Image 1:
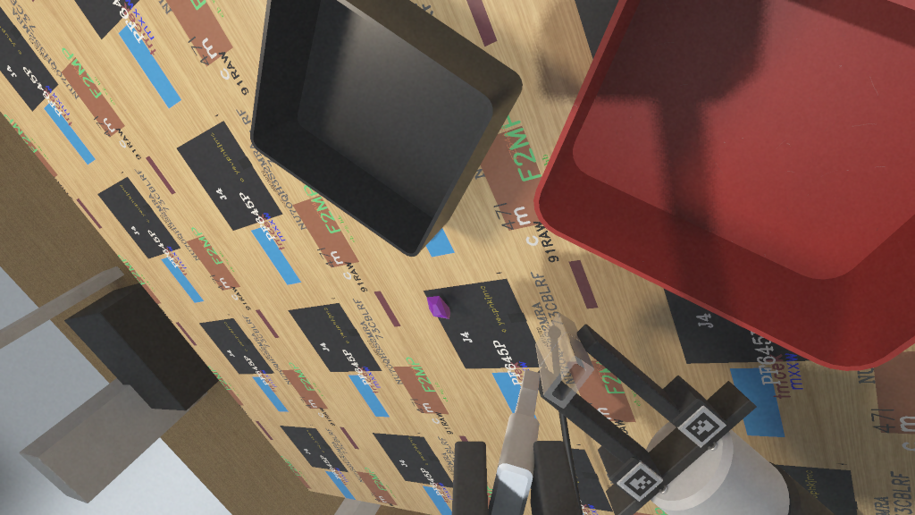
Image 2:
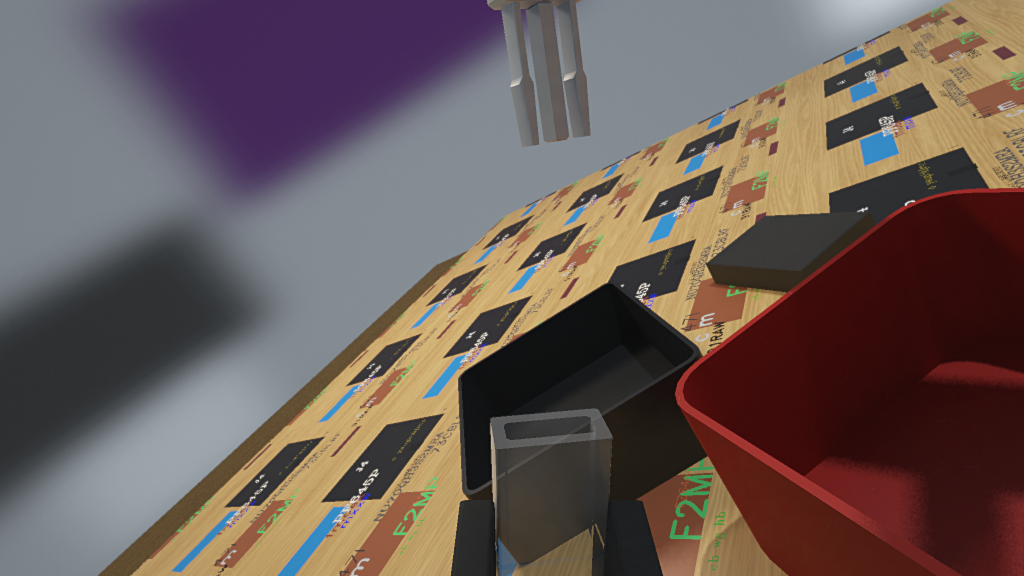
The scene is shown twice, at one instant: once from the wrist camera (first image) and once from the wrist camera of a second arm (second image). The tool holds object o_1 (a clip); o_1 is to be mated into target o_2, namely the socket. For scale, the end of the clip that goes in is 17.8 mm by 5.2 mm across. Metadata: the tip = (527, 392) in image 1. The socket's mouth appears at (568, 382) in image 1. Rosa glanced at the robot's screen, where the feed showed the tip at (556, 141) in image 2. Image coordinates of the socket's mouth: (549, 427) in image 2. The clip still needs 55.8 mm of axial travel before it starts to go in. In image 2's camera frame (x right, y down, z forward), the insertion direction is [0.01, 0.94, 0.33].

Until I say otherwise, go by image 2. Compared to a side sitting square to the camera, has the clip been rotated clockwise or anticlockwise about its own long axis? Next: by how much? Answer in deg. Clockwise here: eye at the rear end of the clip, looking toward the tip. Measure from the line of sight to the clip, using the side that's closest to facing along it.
Anticlockwise, 34°

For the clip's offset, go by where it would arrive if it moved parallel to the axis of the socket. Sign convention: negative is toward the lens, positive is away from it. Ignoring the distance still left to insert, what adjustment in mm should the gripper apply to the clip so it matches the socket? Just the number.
-30.9

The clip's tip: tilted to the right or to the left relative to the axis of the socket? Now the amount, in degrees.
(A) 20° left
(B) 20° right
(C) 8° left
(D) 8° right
D

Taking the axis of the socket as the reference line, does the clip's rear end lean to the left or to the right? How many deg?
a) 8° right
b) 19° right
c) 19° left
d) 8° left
d

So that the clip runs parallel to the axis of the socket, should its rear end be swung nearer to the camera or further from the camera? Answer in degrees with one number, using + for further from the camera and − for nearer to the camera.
-3

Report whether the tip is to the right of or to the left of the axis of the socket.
Right

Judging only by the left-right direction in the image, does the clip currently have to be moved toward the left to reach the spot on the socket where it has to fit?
Yes

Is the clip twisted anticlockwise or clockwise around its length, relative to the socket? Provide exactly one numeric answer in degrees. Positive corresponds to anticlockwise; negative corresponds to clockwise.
22

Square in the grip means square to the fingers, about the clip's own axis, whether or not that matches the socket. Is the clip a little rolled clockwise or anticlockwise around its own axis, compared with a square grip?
Clockwise
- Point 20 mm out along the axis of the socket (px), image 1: (574, 404)
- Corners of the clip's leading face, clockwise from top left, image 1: (525, 369), (540, 373), (530, 414), (515, 410)
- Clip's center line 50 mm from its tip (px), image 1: (507, 504)
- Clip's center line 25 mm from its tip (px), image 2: (541, 22)
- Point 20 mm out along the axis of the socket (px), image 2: (550, 340)
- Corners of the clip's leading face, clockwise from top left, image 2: (521, 147), (578, 137), (591, 135), (533, 145)
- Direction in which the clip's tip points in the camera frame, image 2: [0.16, 0.95, 0.28]
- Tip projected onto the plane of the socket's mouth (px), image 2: (554, 360)
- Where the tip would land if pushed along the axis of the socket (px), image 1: (522, 333)

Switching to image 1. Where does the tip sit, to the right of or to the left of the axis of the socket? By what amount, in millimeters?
Left, 16.0 mm
